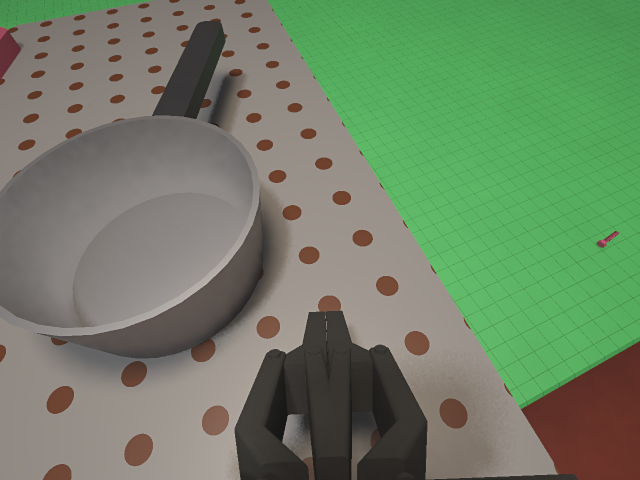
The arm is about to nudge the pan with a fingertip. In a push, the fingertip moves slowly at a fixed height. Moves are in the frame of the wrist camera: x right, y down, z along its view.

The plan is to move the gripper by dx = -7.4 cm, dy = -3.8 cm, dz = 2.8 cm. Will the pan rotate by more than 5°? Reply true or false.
false

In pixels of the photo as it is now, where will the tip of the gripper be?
[197, 253]

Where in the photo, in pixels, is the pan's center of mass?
[158, 232]

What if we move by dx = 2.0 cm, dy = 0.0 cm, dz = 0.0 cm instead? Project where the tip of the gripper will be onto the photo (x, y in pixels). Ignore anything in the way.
[367, 331]

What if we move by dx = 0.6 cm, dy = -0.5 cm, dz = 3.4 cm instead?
[334, 309]

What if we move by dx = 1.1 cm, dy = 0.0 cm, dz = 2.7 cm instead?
[345, 319]
